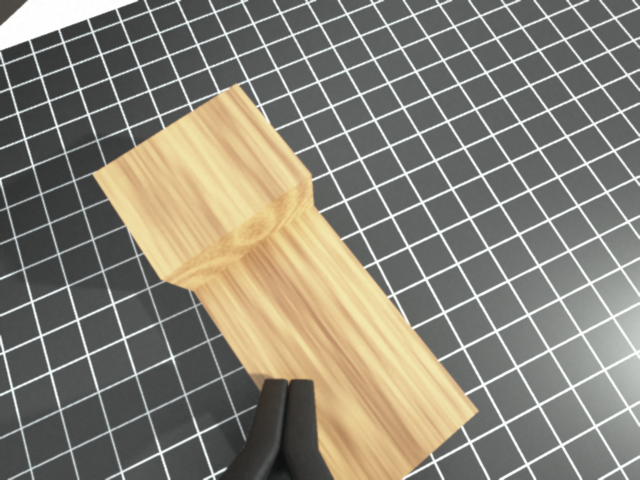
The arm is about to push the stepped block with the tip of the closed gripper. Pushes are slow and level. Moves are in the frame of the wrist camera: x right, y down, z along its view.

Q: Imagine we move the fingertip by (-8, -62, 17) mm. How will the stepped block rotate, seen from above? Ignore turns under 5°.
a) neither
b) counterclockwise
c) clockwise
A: a
